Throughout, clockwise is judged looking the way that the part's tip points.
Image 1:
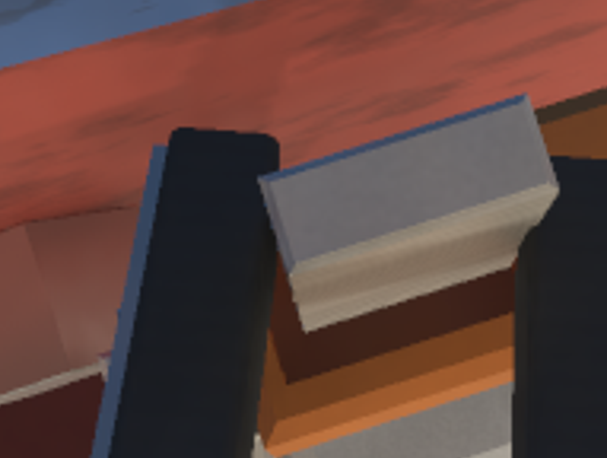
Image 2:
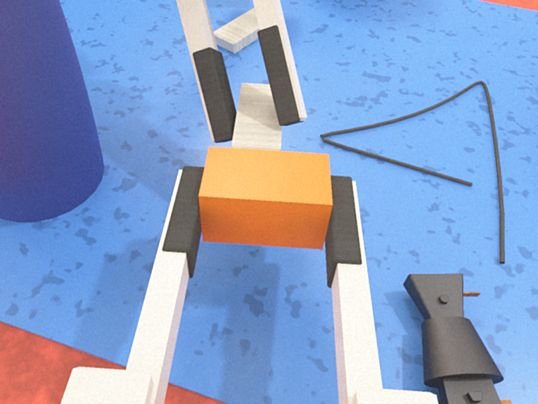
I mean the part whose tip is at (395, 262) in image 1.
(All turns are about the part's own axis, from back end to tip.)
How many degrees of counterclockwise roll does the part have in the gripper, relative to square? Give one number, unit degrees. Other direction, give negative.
+22
